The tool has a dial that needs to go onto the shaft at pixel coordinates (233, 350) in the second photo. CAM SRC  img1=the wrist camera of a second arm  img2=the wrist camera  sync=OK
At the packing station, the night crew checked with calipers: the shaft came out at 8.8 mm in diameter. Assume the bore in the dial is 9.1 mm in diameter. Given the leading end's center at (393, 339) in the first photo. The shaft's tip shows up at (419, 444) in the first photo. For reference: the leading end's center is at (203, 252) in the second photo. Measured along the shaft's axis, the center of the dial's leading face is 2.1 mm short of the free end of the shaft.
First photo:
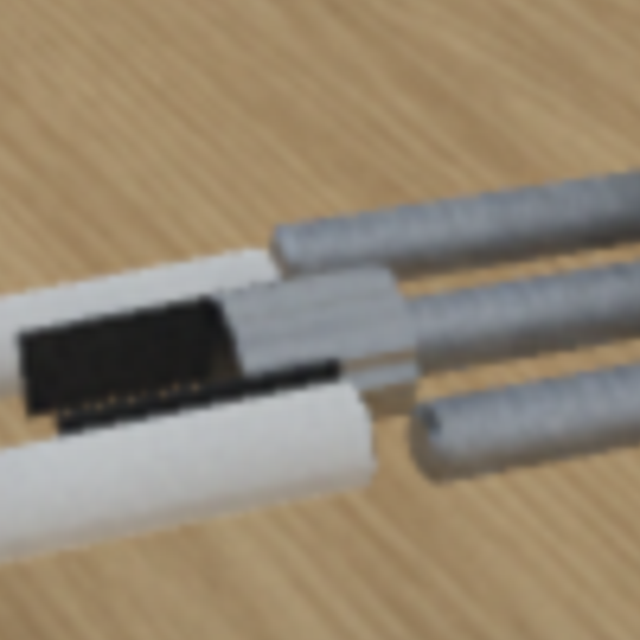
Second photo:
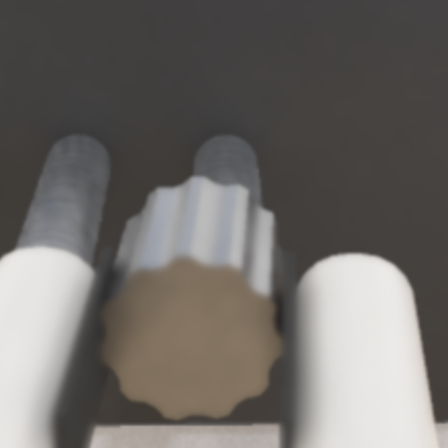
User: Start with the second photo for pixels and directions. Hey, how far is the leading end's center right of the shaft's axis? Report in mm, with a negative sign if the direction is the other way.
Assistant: -2.7

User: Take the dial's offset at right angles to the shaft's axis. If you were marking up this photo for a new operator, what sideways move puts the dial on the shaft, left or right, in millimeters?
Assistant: Right, 2.7 mm

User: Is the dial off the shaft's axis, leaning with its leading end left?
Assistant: No

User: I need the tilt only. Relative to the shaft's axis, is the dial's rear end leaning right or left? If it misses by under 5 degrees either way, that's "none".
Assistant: none

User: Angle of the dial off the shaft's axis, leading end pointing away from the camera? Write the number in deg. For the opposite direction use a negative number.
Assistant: -3

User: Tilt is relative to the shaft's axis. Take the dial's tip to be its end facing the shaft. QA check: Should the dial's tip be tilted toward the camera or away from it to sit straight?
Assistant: The tip should be tilted 3° away from the camera.

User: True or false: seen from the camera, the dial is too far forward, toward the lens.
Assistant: True

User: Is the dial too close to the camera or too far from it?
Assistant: Too close
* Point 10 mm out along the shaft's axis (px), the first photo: (328, 461)
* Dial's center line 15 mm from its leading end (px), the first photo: (251, 367)
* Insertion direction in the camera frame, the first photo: [0.96, -0.21, 0.19]
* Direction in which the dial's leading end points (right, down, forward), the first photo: [0.97, -0.22, 0.10]
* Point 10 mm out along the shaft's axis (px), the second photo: (235, 396)
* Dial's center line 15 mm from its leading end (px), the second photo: (192, 325)
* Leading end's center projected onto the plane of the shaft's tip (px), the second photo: (203, 245)
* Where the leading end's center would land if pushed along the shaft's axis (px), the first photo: (412, 336)
